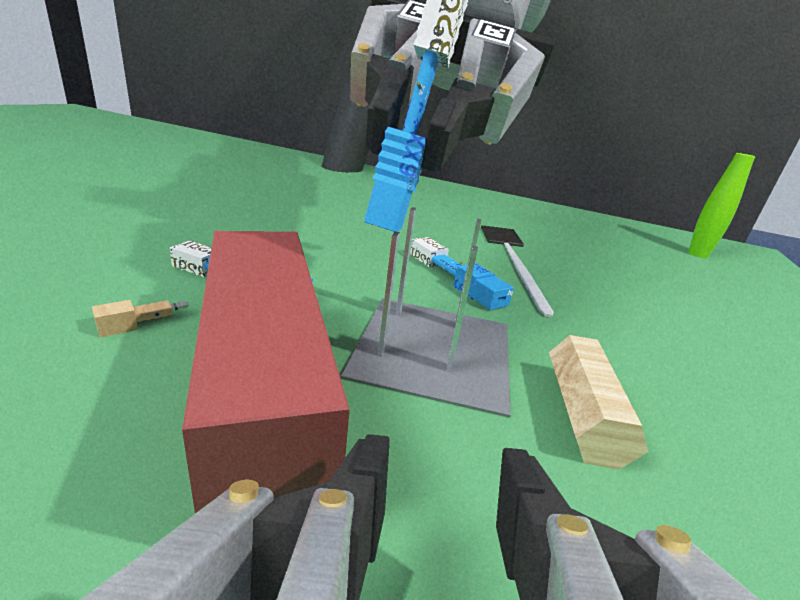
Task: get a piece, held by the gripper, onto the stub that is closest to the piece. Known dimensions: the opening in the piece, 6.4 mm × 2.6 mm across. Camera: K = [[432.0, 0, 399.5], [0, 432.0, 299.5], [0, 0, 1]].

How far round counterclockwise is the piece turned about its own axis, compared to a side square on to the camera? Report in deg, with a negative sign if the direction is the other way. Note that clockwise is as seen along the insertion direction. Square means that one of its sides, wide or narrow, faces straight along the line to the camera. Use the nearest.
-9.5
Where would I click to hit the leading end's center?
[383, 226]
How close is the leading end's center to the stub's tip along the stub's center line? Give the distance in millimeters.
3.4 mm
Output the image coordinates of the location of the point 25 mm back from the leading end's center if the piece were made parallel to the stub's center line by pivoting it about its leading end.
[390, 160]
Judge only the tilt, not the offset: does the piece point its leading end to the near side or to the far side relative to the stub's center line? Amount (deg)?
Near side, 13.3 degrees
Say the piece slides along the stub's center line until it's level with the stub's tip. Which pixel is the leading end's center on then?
[382, 234]
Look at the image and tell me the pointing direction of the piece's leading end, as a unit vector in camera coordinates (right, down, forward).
[-0.29, 0.93, 0.24]
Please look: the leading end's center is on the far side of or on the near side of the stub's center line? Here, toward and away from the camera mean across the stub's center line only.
Near side
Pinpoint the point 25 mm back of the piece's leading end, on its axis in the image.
[401, 161]
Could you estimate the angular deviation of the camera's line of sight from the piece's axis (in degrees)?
84.7 degrees
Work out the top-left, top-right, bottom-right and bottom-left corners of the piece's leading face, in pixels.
[363, 222], [372, 220], [401, 230], [395, 232]
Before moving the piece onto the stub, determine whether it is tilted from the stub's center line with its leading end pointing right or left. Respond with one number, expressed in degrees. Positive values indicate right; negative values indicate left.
-9.6
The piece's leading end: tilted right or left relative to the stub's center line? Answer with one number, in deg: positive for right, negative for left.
-9.6
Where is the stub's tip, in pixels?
[395, 233]
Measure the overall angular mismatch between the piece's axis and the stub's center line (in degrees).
16.3 degrees
